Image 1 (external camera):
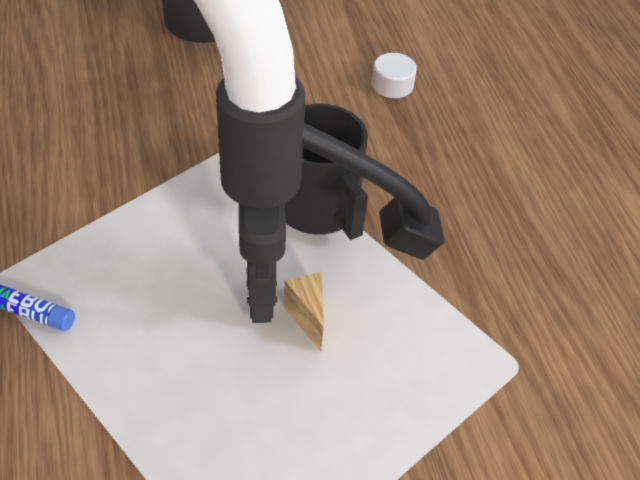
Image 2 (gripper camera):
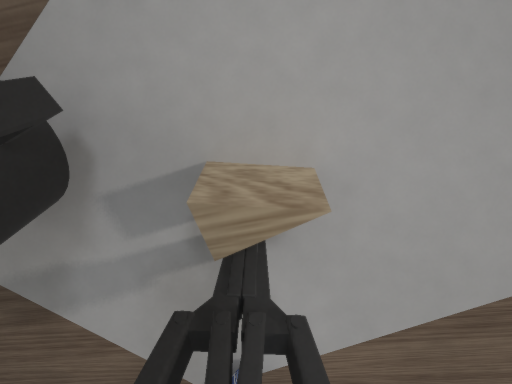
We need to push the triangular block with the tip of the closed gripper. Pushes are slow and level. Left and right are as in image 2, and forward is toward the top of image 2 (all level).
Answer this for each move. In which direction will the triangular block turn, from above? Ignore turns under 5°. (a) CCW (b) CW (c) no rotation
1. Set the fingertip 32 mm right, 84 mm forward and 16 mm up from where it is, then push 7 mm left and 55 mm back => b
